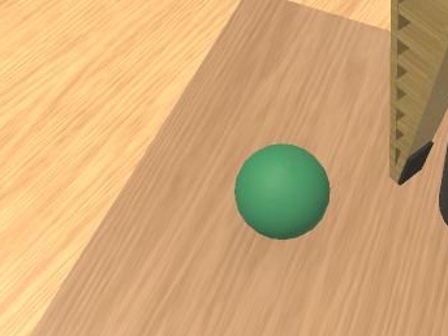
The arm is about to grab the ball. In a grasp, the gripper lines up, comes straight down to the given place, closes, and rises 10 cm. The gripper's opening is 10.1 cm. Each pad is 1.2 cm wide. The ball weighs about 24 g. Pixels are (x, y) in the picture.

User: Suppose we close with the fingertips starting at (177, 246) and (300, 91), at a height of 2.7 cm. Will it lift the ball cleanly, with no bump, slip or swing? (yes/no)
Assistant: no
